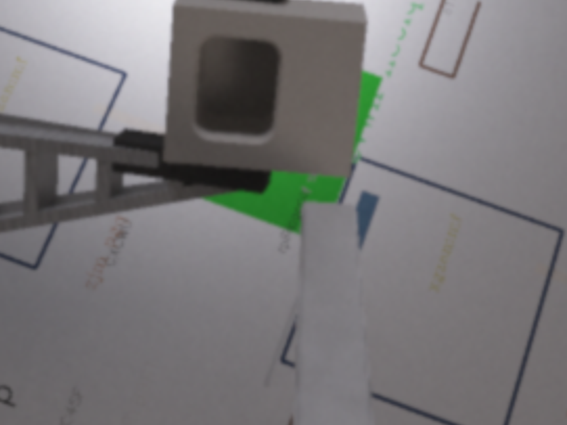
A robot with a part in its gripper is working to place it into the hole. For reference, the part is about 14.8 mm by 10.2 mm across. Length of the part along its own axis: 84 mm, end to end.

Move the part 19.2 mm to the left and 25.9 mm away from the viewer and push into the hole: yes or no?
No. That move goes the wrong way. Roll the part 2° clockwise, as seen from its rear end. Move the part 19.2 mm to the left and 25.9 mm toward the viewer. Then push it straight in.
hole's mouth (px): x=236, y=90
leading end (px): x=327, y=239
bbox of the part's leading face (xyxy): [298, 201, 356, 275]
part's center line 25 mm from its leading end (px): x=328, y=300
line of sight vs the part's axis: 24°
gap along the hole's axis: 7.2 mm
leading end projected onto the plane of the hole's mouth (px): x=326, y=224
